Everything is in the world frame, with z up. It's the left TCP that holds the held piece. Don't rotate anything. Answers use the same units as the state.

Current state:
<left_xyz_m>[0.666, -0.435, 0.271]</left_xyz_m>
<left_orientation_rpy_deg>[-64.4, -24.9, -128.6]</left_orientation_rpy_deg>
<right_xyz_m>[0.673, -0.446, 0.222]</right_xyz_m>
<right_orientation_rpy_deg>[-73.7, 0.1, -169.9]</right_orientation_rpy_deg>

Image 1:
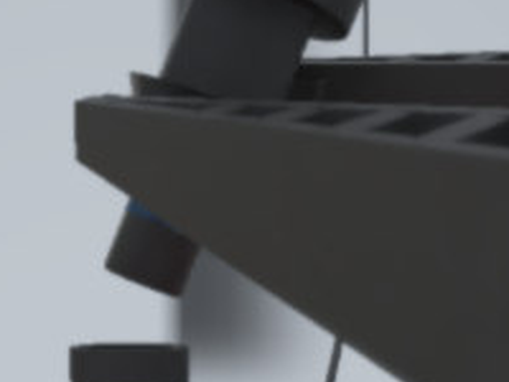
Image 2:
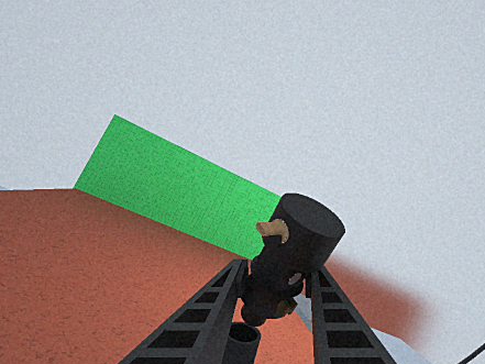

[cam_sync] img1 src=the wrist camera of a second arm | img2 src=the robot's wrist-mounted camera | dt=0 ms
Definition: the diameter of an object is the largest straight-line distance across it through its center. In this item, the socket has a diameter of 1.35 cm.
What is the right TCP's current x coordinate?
0.673
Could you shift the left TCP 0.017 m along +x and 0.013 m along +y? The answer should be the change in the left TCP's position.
[0.017, 0.013, 0.000]
